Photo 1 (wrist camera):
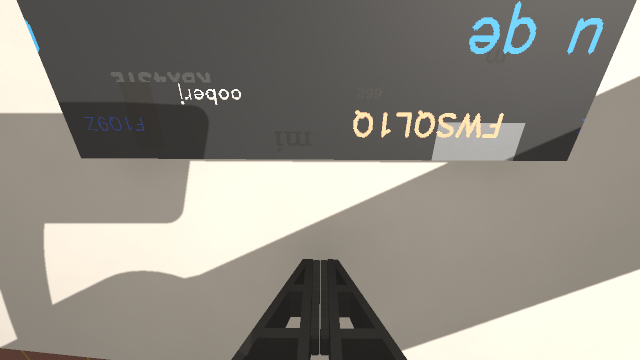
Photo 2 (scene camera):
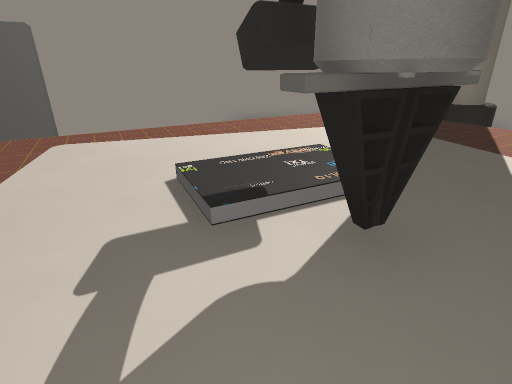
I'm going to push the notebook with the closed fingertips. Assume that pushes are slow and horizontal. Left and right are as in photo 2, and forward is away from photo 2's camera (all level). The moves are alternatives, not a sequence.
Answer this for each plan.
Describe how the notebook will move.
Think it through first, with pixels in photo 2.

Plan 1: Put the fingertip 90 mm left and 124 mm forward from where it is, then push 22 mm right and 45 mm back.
Center of mass: (280, 173)
Path: (215, 157) to (237, 173)
Looking along the push, its line passes 28 mm right of the center of mass.
Pushing on the right turns it counterclockwise.
Answer: It slides, and turns counterclockwise by about 15° (seen from above).

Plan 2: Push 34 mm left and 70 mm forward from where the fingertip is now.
Center of mass: (280, 173)
Path: (368, 223) to (286, 176)
Looking along the push, its line passes 1 mm left of the center of mass.
That leaves almost no lever to turn it.
Answer: It slides along with almost no turn.

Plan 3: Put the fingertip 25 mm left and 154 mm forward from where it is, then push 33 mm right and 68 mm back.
Center of mass: (280, 173)
Path: (287, 147) to (340, 168)
Looking along the push, its line passes 44 mm left of the center of mass.
Pushing on the left turns it clockwise.
Answer: It slides, and turns clockwise by about 35° (seen from above).
